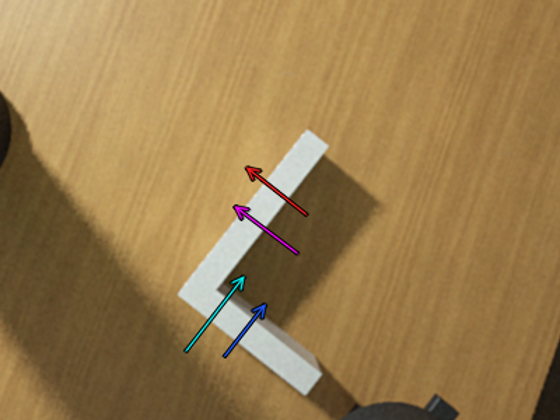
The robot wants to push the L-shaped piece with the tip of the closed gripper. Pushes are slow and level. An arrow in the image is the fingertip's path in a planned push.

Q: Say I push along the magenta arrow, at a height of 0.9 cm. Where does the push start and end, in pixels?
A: From [297, 253] to [235, 207]

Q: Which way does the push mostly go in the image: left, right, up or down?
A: left

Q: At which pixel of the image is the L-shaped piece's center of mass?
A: [255, 263]

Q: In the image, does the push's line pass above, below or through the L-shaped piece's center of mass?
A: Above it

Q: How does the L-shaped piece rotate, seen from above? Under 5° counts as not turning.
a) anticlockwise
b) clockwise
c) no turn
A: a
